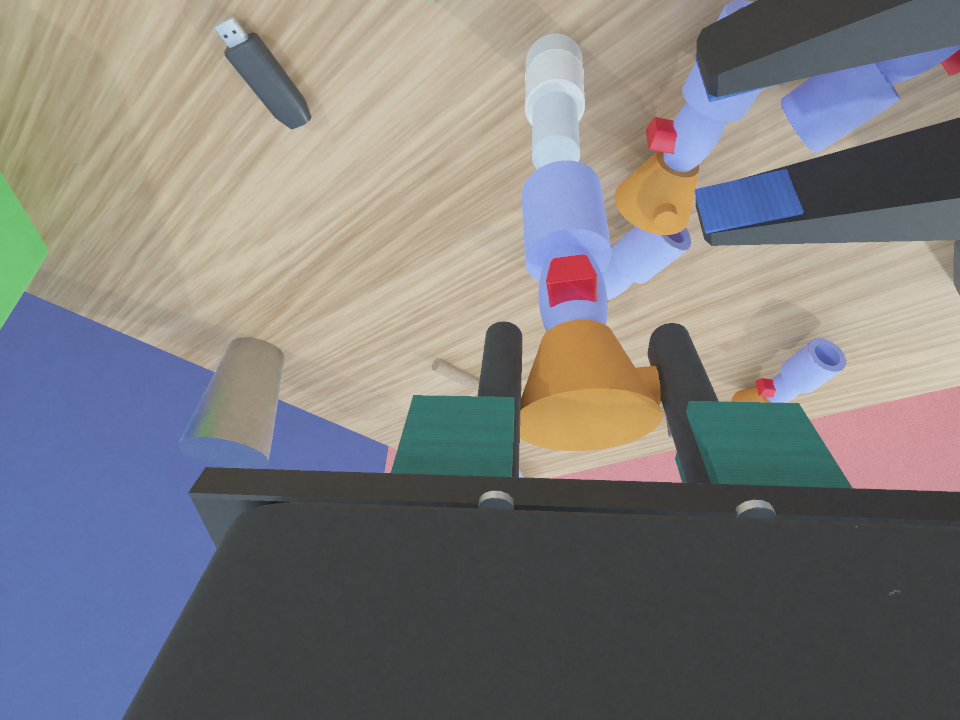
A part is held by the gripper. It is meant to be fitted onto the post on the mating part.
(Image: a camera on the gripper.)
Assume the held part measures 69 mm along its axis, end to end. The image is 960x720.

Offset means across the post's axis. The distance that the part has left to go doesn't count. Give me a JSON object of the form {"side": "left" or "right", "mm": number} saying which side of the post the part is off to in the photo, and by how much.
{"side": "right", "mm": 1.1}
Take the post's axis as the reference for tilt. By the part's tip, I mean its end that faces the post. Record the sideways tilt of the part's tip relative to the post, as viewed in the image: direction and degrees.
Left, 3°
